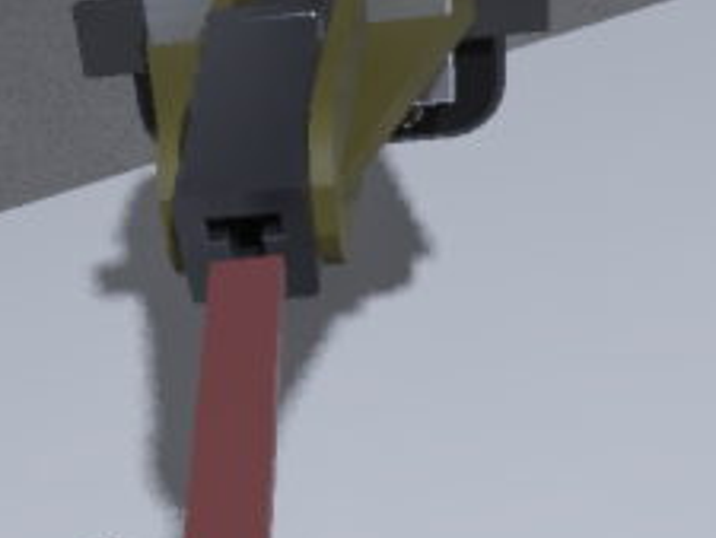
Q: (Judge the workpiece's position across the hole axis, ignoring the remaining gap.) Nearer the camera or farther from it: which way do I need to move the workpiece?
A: Farther from it.

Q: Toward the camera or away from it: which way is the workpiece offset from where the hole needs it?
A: Toward

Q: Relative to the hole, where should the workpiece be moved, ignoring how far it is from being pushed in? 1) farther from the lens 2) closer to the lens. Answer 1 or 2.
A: 1

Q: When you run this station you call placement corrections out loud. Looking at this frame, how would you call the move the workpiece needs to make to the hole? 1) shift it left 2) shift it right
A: 1

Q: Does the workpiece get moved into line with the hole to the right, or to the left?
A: left

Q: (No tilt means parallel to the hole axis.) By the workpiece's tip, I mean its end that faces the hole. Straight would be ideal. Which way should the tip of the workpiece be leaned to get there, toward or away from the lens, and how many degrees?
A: Away from the lens, 2°

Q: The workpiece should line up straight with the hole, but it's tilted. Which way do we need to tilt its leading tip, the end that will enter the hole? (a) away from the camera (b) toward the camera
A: a

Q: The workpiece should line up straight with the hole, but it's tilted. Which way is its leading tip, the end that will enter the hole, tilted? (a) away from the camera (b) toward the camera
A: b

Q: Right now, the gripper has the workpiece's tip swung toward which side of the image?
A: Left

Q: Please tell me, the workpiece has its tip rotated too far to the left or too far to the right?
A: Too far to the left.

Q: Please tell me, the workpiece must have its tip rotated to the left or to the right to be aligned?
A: To the right.
